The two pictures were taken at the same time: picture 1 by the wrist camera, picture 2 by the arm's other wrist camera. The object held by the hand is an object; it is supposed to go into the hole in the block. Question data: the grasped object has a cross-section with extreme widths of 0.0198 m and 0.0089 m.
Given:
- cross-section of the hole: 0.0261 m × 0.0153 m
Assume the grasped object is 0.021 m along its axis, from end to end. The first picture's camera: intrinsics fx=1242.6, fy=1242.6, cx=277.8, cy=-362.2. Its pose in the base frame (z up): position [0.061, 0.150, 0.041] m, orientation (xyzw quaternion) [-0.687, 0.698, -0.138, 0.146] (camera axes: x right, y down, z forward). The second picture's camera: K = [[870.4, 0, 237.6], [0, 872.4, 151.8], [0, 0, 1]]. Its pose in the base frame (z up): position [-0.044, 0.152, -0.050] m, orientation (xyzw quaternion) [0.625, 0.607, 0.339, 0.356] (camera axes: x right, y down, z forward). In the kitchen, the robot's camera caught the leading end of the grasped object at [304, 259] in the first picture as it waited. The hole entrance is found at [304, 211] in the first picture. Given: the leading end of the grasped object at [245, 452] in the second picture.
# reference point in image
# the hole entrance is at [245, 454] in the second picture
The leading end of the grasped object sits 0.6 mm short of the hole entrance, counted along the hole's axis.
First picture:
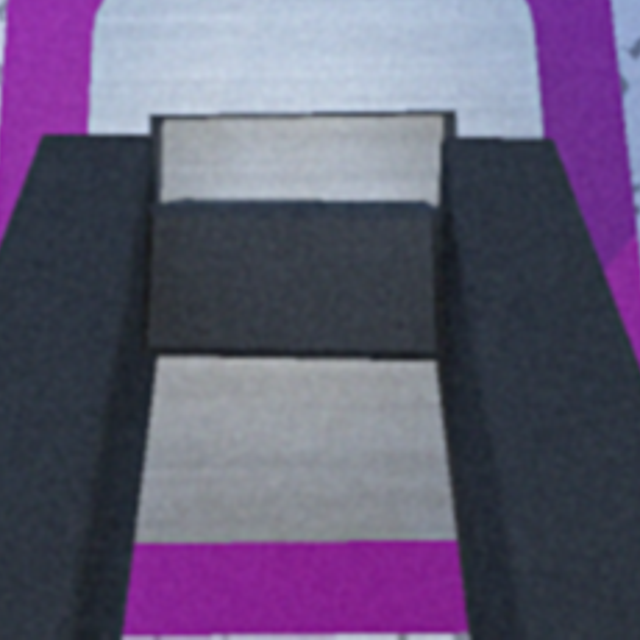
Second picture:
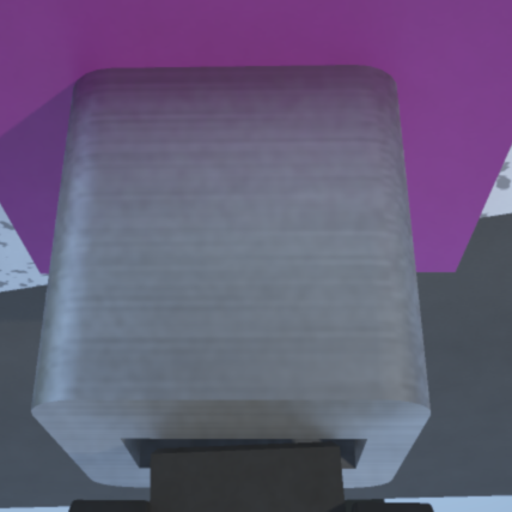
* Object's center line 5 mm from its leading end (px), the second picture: [247, 501]
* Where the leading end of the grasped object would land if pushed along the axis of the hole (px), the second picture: [245, 447]
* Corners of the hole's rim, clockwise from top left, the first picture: [149, 114], [456, 109], [469, 313], [144, 318]
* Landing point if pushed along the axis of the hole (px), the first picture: [304, 259]
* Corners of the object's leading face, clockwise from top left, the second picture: [157, 448], [331, 441], [326, 457], [163, 463]
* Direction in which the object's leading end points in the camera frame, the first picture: [0.06, 0.39, 0.92]
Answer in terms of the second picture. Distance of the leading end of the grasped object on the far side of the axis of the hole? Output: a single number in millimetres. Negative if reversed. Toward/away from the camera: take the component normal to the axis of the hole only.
-3.6
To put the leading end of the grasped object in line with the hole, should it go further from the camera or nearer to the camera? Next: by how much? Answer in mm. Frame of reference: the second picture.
Further, 3.6 mm
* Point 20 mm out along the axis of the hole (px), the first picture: [306, 220]
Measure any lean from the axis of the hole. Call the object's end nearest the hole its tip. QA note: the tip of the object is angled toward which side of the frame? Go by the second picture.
Left
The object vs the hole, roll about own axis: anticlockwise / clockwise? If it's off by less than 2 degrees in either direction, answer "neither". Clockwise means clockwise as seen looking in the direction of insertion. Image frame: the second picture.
neither
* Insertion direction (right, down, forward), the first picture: [0.02, 0.39, 0.92]
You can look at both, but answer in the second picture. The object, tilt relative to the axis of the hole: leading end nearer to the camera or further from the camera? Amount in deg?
0 degrees
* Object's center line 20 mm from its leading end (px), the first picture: [292, 280]
